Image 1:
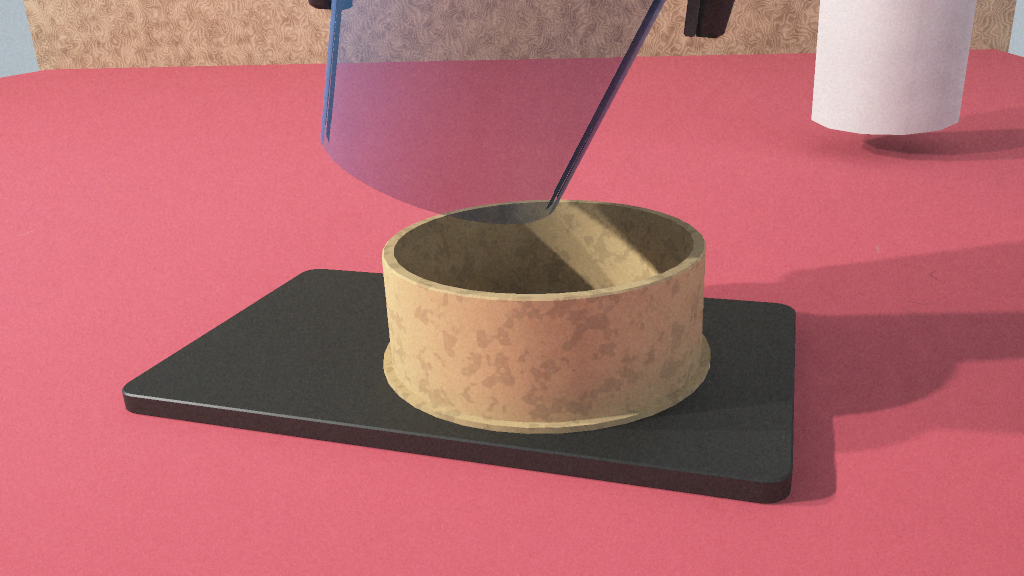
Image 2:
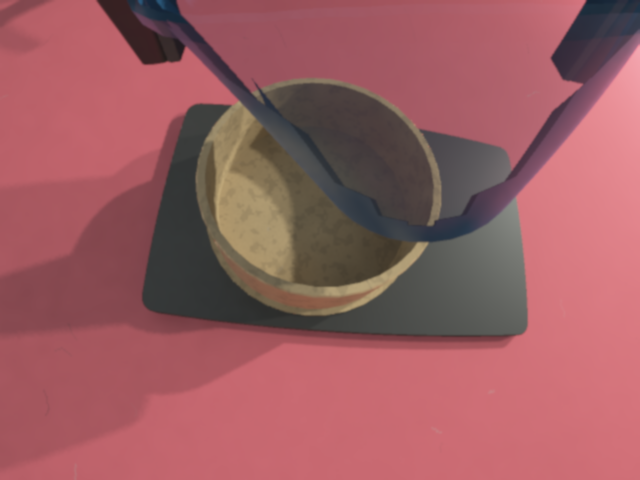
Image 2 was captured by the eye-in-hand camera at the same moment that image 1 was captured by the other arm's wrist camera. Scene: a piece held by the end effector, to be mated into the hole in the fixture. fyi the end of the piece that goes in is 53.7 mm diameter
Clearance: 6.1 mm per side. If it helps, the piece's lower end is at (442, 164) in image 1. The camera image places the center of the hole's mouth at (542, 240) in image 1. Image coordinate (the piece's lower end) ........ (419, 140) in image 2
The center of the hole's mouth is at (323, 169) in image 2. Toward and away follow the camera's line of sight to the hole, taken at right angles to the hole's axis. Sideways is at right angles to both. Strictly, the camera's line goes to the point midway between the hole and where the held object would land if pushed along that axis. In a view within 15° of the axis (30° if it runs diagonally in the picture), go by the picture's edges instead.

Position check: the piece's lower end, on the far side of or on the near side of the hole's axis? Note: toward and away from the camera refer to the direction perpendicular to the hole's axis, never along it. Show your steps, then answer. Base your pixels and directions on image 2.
Image 2: bottom at (419, 140), hole at (323, 169)
Image 1: bottom at (442, 164), hole at (542, 240)
Let g be the gap along the axis, d the offset away from image 2's camera, and s the offset to the right in image 2
s ≈ 19.8 mm
In image 2 it looks 13.3 mm out along the axis: 0.5 g + 0.85 d - 0.17 s = 13.3
In image 1 it looks 17.4 mm out along the axis: 0.95 g - 0.24 d + 0.18 s = 17.4
Solving: g = 17.0 mm, d = 9.6 mm
=> Far side

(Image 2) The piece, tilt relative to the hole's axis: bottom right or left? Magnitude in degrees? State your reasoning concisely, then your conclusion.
Bottom at (419, 140)
30 mm back along its center line: (415, 48)
If it were straight, that would be at (473, 56)
The difference has a component of 56.5 px left
At about 5.47 px/mm, that's 56.5 / 5.47 = 10.3 mm
Its top leans asin(10.3 / 30) = 20° that way, so its bottom points right
=> Right, 20°

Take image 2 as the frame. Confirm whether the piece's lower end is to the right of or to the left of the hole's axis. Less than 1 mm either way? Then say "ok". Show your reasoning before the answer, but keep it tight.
Bottom at (419, 140), hole at (323, 169)
Gap along the axis ≈ 17.0 mm
Pushed straight in, it lands at (398, 172)
Its miss has a component of 69.7 px right
Scale that way ≈ 3.53 px/mm
Offset = 69.7 / 3.53 = 19.7 mm
=> Right
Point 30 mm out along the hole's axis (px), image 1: (538, 104)
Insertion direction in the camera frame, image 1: [0.04, 0.93, 0.35]
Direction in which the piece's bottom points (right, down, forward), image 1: [-0.31, 0.84, 0.45]
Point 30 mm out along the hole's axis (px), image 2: (341, 99)
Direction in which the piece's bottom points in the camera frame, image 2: [0.25, 0.33, 0.91]
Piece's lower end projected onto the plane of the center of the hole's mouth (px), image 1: (447, 237)
